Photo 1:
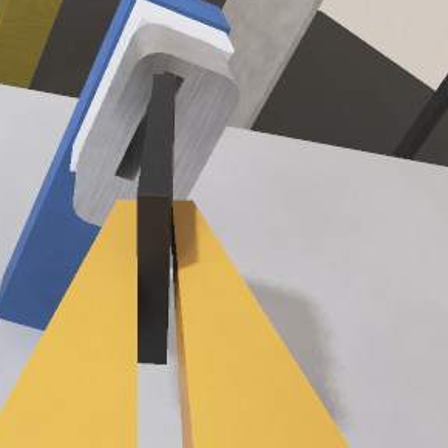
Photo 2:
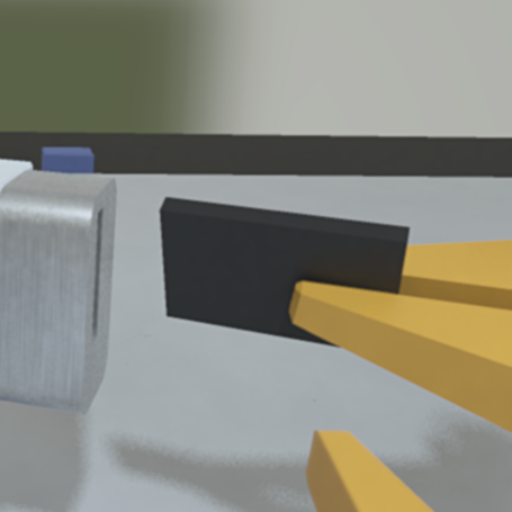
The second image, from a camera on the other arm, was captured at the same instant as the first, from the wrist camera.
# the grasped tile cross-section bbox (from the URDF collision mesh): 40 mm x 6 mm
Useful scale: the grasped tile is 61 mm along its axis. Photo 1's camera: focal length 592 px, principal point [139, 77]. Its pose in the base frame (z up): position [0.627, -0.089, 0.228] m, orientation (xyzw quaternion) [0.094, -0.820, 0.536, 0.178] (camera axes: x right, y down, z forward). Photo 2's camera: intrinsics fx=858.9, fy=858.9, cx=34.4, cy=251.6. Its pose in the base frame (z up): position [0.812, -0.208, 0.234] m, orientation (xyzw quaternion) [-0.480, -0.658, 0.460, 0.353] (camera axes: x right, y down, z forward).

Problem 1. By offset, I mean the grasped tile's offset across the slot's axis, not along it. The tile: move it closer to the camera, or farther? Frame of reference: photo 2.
Farther

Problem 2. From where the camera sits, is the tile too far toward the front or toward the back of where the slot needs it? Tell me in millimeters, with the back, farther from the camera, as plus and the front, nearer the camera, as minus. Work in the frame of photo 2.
-2 mm

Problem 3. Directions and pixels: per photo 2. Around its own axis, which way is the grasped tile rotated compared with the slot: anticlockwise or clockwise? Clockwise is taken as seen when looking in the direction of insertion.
Anticlockwise

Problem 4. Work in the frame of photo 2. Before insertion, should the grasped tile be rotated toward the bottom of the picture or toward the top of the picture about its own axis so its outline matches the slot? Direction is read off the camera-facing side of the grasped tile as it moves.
Up

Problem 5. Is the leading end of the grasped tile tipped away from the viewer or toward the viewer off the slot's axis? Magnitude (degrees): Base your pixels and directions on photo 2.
Away, 6.7°

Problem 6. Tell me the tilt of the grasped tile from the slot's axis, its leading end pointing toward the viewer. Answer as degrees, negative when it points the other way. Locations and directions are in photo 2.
-6.7

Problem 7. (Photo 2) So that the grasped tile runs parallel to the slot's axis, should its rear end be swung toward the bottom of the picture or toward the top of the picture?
Up
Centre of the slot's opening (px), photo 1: [148, 128]
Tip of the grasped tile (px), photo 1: [163, 139]
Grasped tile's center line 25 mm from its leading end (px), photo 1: [160, 185]
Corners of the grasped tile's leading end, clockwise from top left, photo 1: [154, 73], [175, 74], [172, 199], [152, 198]
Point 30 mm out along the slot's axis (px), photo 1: [153, 181]
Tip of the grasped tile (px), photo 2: [165, 259]
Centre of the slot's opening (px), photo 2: [97, 277]
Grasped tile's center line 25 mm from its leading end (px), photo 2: [255, 272]
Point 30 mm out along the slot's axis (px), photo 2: [201, 290]
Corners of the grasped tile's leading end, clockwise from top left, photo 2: [165, 196], [171, 302], [166, 316], [159, 209]
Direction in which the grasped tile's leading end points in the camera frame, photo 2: [-0.91, -0.15, 0.38]
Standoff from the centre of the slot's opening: 19 mm
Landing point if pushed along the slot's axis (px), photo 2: [98, 251]
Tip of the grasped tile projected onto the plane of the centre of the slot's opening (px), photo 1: [159, 108]

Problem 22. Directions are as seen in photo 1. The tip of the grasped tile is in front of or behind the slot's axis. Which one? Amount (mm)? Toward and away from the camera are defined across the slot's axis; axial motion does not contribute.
In front, 7 mm

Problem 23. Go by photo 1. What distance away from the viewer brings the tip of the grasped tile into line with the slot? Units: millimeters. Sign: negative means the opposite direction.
7
